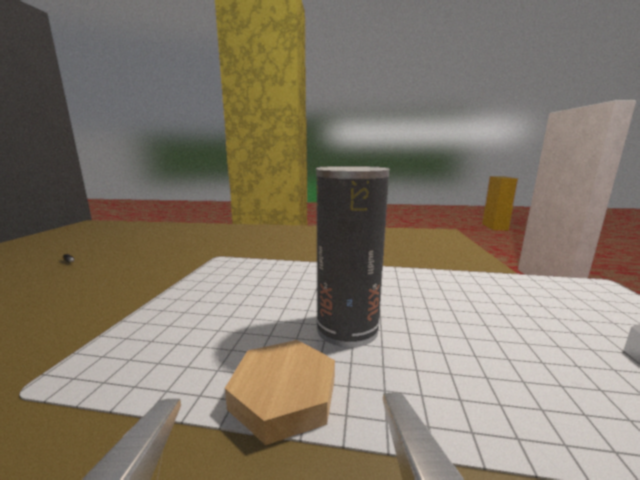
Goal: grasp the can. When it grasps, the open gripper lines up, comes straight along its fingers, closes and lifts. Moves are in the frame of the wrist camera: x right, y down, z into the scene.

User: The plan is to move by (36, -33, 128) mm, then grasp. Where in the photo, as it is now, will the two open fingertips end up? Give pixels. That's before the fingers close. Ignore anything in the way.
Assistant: (302, 271) and (394, 270)

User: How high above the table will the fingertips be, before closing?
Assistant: 56 mm

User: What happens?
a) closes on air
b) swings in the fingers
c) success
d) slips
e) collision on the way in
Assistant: c
